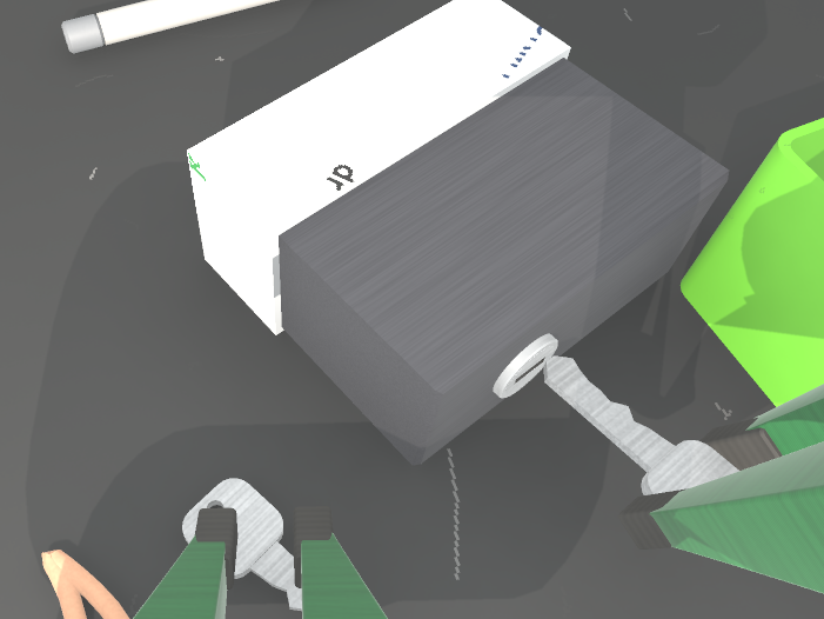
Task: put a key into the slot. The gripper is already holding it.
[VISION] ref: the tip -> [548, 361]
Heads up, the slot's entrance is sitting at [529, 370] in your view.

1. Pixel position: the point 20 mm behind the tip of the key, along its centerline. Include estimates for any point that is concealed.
[620, 422]

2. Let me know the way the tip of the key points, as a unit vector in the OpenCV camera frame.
[-0.62, -0.67, 0.41]

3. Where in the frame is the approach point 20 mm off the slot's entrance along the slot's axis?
[598, 433]

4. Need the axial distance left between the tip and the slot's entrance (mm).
1.5

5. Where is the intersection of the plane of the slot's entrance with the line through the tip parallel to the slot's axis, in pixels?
[543, 356]

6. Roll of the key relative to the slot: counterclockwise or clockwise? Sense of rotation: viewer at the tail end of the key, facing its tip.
Clockwise

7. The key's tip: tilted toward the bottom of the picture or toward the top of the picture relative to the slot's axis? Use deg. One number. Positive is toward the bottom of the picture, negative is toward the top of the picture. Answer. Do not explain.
1

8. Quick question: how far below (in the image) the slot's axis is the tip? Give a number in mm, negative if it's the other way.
-4.3

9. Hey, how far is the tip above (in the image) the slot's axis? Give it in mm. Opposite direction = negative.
4.3

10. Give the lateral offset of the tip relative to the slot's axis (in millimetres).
4.3
